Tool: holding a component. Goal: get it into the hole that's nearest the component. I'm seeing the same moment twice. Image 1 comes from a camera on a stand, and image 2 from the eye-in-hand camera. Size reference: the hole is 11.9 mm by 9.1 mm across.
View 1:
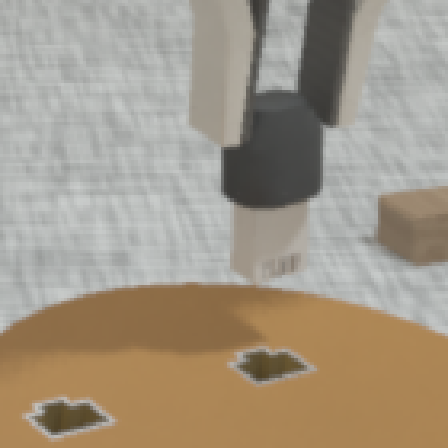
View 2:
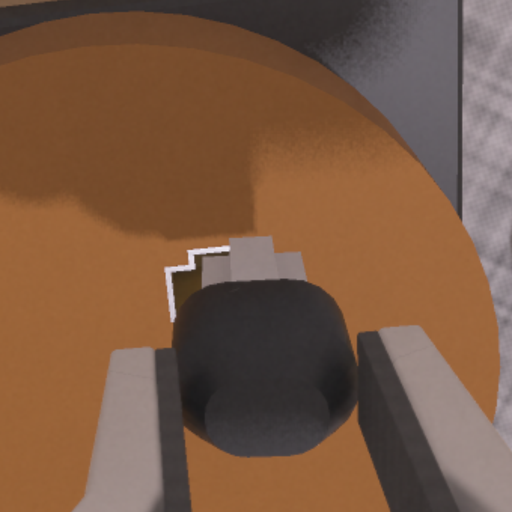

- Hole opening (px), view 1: [272, 366]
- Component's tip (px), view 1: [269, 270]
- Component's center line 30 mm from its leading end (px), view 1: [273, 111]
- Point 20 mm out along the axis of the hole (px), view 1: [284, 263]
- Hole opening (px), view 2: [217, 290]
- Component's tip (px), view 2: [252, 279]
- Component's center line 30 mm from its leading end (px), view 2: [265, 405]
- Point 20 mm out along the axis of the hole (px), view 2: [228, 366]
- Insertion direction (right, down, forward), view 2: [0.02, -0.39, 0.92]
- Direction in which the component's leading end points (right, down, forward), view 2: [0.08, -0.34, 0.94]
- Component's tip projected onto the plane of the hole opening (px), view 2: [242, 232]
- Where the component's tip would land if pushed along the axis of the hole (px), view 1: [260, 341]
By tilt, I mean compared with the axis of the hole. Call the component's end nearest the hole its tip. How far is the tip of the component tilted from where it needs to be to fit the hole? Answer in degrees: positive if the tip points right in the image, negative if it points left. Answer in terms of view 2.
+3°
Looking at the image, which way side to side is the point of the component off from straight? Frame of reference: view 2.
Right
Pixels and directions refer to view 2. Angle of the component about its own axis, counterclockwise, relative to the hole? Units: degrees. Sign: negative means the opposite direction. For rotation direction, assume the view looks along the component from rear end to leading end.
-2
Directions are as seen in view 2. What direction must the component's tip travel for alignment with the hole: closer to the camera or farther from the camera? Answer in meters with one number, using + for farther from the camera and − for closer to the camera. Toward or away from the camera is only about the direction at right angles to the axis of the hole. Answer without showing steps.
0.0077
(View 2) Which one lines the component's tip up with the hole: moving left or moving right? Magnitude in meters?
Left, 0.0047 m
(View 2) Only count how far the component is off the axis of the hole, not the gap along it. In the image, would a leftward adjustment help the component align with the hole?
Yes
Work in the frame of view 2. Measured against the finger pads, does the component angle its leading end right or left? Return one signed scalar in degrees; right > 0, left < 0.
4
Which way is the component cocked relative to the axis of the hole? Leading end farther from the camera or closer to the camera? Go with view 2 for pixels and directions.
Farther
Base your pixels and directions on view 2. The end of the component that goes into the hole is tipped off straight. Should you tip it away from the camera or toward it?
toward
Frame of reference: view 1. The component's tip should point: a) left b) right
a
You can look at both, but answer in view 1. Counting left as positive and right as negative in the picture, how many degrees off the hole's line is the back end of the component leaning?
5°
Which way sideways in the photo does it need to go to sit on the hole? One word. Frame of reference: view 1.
right
